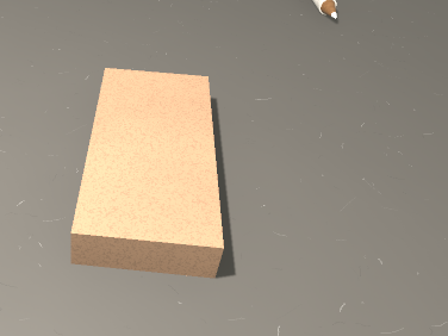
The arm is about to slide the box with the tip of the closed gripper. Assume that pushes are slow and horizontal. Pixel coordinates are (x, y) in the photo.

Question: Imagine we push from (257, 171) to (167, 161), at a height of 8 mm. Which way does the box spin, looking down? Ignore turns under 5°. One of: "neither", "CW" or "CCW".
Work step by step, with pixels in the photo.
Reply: In the photo, it goes mostly left.
The center of mass is at (150, 155).
The push's line passes through the center of mass.
Pushing left, through the center of mass, slides it with almost no turn.
Answer: neither
